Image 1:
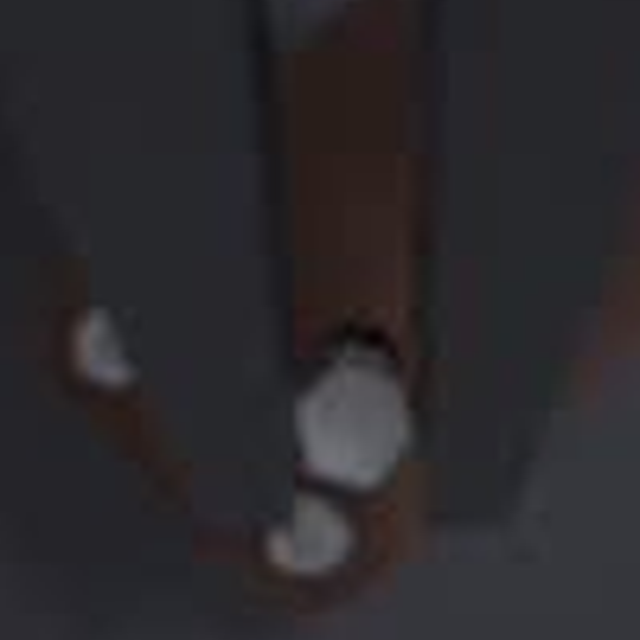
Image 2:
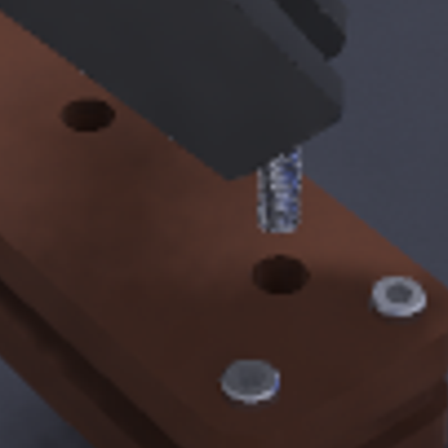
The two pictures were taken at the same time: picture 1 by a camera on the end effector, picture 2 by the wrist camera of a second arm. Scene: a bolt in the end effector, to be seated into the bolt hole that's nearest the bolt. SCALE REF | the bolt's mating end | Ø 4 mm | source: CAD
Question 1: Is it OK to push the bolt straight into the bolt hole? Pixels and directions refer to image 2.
Yes. It's lined up and straight, so push it straight in.
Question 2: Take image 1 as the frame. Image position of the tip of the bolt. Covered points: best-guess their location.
(353, 374)
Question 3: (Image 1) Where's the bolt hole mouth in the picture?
(359, 364)
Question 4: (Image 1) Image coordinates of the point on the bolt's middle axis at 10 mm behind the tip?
(354, 398)
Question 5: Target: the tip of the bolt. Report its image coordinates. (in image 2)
(278, 221)
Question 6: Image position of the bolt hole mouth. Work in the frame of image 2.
(280, 275)
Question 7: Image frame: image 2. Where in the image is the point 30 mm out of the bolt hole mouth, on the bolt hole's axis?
(288, 20)
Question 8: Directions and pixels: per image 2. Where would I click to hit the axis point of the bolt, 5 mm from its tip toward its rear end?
(279, 179)
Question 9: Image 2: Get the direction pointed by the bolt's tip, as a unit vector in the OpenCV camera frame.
[-0.04, 0.86, 0.51]
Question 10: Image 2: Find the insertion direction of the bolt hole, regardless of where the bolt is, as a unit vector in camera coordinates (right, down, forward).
[-0.04, 0.86, 0.51]
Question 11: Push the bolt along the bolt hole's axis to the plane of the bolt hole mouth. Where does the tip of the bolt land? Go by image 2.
(276, 277)
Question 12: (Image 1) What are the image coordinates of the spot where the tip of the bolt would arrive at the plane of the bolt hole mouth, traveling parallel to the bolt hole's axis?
(353, 359)
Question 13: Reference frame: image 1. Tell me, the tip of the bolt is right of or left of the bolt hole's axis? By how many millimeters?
0.4 mm left
